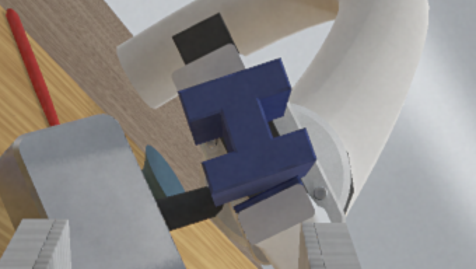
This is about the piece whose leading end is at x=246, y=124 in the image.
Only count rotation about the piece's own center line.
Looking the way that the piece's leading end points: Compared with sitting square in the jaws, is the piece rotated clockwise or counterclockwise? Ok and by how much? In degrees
Counterclockwise, 6.8°

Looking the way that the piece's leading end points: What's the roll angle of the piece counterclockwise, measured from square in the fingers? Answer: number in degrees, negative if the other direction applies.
6.8
